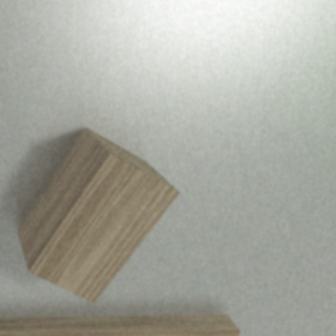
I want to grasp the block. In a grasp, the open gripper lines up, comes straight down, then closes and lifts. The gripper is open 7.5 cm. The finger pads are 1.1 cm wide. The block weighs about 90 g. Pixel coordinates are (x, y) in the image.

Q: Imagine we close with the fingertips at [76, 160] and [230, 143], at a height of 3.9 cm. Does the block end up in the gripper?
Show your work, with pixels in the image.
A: Way in: clear.
The fingers overlap it by 1.0 cm from their tips.
They meet a corner or a slope.
That's too steep for friction to hold.
Answer: No
